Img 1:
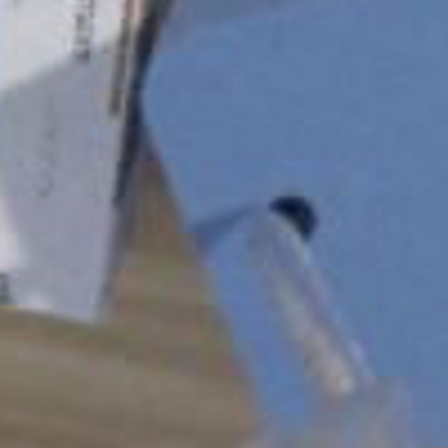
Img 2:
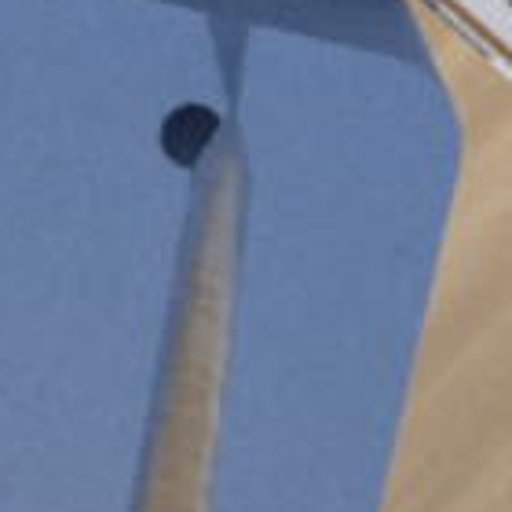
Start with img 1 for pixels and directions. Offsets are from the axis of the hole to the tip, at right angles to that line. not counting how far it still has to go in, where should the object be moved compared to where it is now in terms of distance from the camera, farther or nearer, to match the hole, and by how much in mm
farther, 1 mm
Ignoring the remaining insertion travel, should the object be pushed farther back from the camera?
Yes.
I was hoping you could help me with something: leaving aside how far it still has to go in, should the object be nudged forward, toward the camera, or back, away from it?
back
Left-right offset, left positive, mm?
3 mm
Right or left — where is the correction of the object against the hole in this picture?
Right
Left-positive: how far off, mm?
3 mm
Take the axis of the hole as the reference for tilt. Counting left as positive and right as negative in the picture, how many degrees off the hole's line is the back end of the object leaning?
-17°
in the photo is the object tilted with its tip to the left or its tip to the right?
left
